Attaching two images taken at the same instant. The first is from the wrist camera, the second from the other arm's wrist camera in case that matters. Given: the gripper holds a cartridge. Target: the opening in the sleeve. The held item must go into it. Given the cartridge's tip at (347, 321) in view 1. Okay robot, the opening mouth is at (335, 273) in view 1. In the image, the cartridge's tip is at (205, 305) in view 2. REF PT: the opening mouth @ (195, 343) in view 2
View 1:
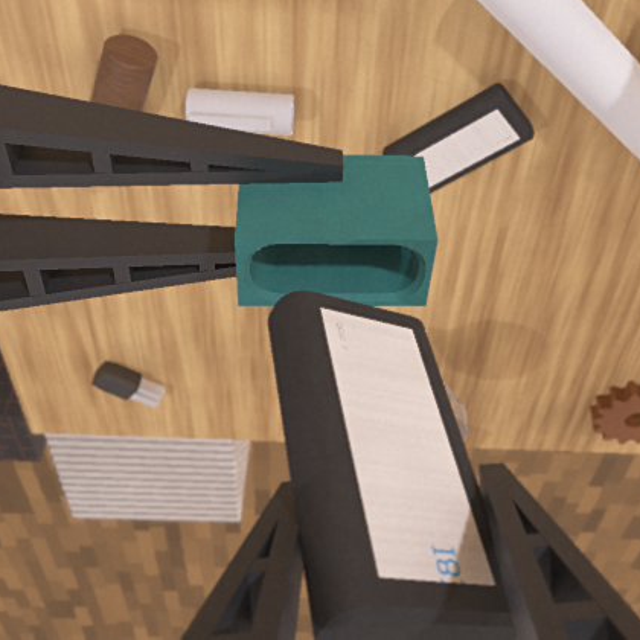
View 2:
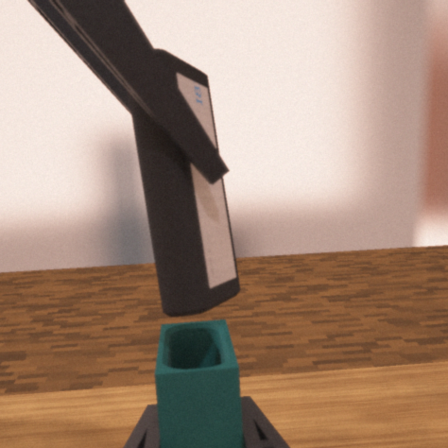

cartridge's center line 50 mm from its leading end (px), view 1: (412, 585)
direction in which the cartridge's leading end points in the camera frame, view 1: [-0.23, -0.62, 0.75]
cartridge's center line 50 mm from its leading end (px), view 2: (172, 98)
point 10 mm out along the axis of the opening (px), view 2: (192, 302)
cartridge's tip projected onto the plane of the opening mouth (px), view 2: (207, 339)
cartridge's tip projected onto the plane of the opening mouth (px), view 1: (345, 285)
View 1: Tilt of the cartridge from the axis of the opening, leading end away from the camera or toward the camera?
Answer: away
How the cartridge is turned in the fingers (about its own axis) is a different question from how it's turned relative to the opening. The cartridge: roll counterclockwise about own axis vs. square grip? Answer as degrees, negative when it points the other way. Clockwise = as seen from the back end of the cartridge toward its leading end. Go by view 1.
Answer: -32
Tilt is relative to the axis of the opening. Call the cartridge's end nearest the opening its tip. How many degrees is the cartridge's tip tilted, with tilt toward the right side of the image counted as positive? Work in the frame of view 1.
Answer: -8°
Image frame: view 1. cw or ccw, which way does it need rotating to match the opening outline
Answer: ccw
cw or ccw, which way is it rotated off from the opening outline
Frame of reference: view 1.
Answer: cw
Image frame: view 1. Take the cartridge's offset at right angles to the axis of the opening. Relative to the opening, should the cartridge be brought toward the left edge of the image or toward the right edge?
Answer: It should be brought toward the left edge.
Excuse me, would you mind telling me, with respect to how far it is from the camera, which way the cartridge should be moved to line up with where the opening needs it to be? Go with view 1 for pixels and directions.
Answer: Nearer the camera
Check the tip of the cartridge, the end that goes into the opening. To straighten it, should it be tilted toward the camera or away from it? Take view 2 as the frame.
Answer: Away from it
